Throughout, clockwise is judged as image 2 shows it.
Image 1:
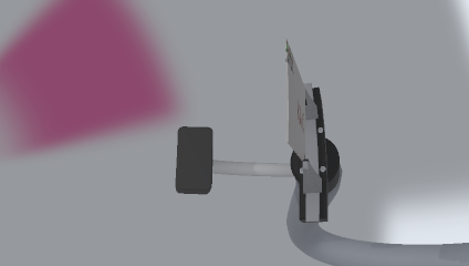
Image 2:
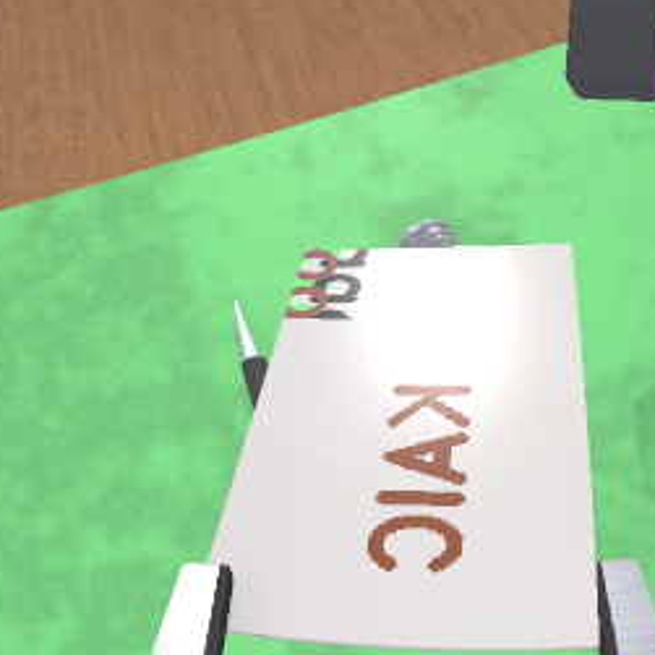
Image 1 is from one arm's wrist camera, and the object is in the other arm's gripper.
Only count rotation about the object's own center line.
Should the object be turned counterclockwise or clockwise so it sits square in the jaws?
Clockwise
